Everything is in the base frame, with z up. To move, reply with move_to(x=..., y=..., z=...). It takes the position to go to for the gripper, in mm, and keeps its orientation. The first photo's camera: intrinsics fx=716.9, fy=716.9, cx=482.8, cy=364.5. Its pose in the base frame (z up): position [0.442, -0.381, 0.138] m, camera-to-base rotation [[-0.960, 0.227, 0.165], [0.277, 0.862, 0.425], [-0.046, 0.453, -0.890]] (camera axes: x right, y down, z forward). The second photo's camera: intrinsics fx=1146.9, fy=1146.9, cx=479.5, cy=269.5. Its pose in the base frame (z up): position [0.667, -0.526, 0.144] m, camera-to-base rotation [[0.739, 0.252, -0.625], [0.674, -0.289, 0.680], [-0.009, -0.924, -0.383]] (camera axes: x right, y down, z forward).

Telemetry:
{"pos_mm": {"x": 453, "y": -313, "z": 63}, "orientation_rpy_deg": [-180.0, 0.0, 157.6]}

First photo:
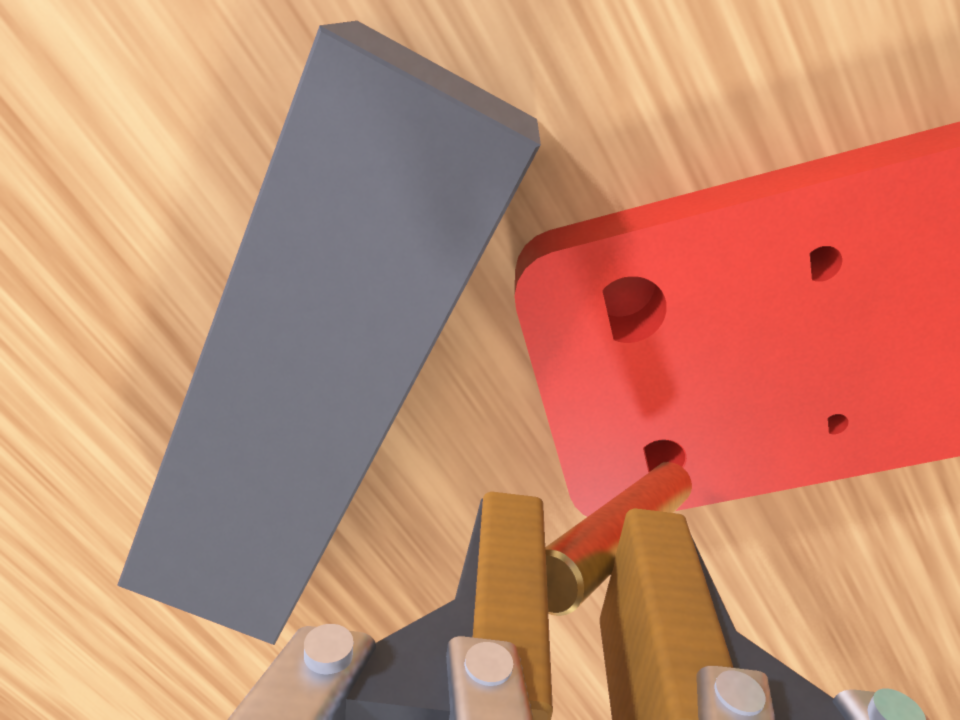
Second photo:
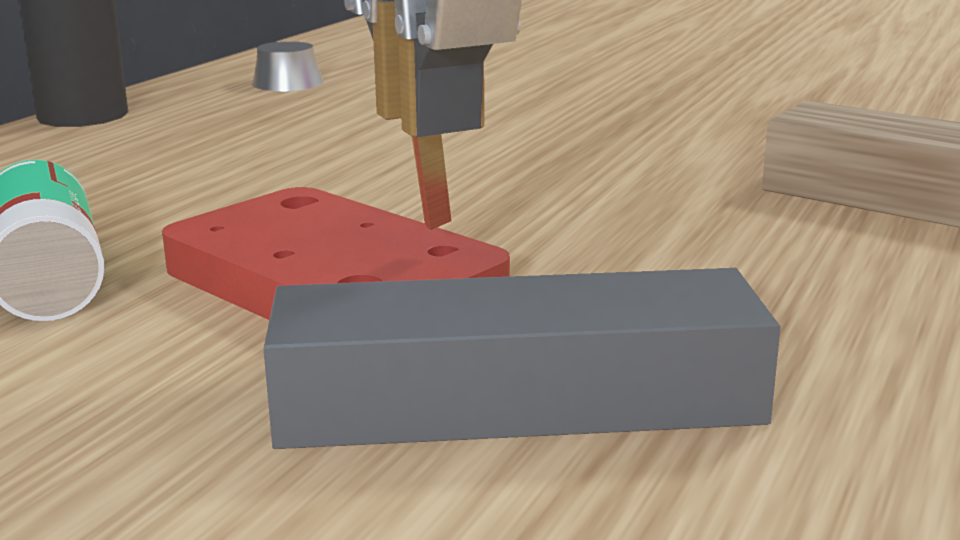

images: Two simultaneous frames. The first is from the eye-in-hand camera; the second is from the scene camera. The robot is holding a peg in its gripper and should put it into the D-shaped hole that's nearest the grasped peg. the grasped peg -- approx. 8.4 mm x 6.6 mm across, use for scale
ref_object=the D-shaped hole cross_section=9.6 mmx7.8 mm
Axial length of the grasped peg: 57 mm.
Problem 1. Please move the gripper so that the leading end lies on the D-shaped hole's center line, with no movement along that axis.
move_to(x=453, y=-311, z=63)
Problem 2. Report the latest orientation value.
[-180.0, 0.0, 157.6]
